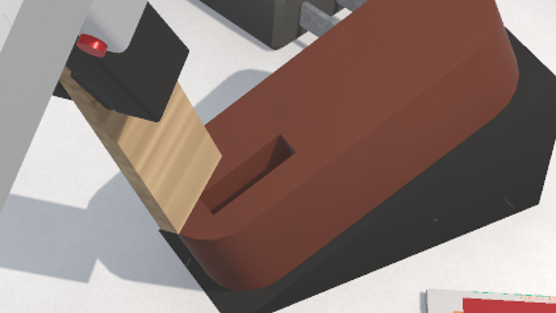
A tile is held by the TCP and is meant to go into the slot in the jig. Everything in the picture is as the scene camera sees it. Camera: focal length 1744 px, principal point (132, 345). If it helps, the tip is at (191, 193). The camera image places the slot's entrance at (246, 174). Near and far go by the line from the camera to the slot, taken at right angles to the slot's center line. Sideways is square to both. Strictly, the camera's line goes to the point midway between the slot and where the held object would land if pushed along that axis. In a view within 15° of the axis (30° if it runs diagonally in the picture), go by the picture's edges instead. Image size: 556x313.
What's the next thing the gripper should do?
Swing the tile's tail end 2° toward the camera, pivoting on its tip. Twist it 31° clockwise, as seen from its tail end. Move the tile 11 mm right. Then push it straight in.
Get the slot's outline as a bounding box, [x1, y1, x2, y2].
[198, 134, 296, 215]
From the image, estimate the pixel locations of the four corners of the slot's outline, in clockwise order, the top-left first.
(198, 196), (280, 134), (296, 152), (213, 215)
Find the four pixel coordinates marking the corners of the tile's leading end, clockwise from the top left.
(204, 152), (222, 156), (179, 234), (161, 229)
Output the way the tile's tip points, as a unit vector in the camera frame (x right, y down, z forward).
[0.37, 0.47, 0.80]
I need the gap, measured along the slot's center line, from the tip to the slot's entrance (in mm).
6 mm
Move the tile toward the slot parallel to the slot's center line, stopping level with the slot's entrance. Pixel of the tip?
(202, 207)
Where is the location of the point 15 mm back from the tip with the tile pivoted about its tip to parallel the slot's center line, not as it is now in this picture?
(163, 153)
